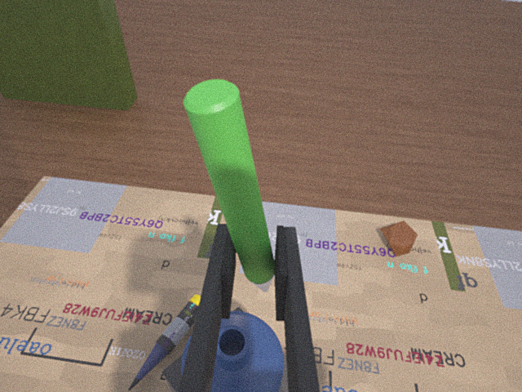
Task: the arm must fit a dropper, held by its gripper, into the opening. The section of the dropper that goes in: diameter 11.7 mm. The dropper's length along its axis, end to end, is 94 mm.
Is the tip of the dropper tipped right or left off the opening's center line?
right
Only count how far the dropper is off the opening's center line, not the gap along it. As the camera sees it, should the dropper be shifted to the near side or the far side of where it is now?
the far side
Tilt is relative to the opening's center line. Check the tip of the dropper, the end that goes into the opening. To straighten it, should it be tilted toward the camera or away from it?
Toward the camera
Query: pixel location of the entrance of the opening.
(231, 342)
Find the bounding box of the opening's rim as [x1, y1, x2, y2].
[218, 329, 244, 355]
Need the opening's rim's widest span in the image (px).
27
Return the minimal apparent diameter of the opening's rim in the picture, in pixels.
26
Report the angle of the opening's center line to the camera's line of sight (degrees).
21
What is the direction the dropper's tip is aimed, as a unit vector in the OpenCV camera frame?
[0.14, 0.65, 0.74]
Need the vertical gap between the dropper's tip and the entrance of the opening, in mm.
62
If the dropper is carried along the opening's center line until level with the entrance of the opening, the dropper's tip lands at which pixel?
(260, 347)
